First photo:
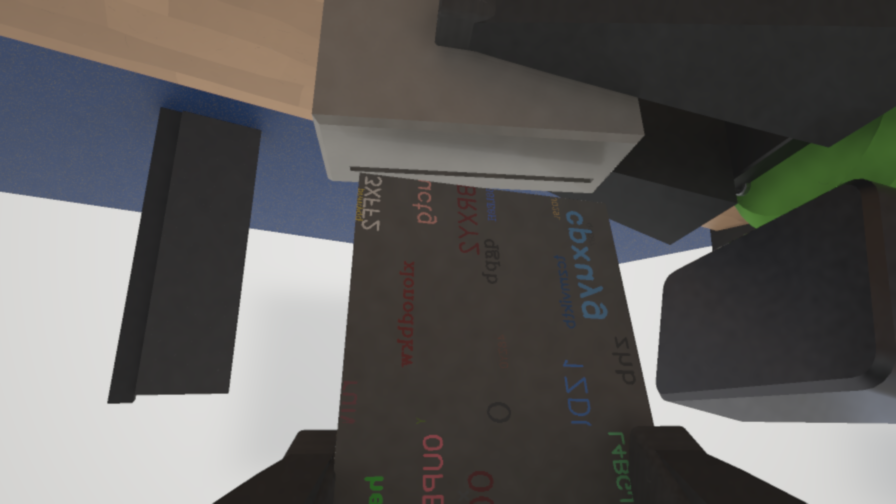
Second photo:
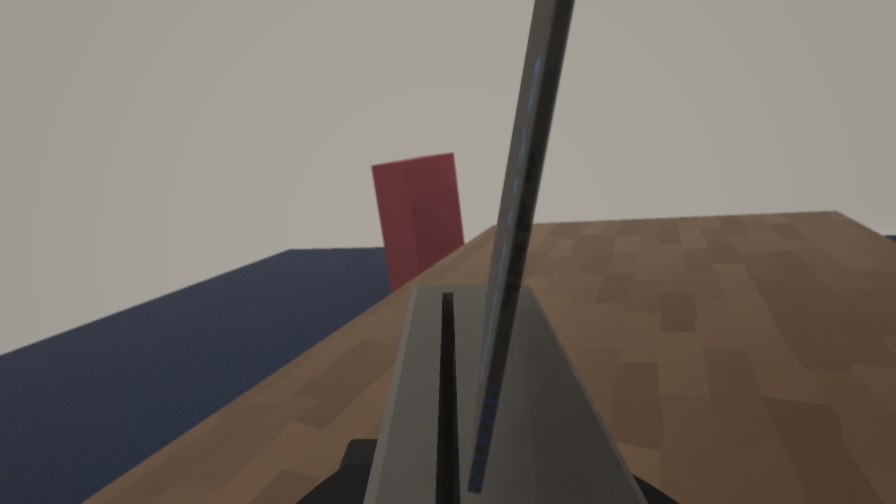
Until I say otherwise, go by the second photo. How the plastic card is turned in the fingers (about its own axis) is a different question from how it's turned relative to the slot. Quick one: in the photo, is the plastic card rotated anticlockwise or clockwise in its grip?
It's rotated clockwise in its grip.
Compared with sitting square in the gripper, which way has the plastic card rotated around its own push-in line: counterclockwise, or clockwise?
It has rotated clockwise, by 14.8 degrees.
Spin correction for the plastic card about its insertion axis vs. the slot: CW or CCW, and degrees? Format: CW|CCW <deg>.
CCW 6.6
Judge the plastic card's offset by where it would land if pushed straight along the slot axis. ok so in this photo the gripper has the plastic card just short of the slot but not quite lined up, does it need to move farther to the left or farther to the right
farther to the left
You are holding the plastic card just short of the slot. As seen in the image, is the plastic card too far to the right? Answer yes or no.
Yes
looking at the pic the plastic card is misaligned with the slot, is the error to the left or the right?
to the right
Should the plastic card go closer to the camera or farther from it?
Farther
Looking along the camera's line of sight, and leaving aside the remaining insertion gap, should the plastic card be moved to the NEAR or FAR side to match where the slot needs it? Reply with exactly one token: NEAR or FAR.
FAR
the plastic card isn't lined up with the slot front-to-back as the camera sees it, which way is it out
forward, toward the camera
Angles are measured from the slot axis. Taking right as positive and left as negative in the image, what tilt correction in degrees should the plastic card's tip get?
8.0°
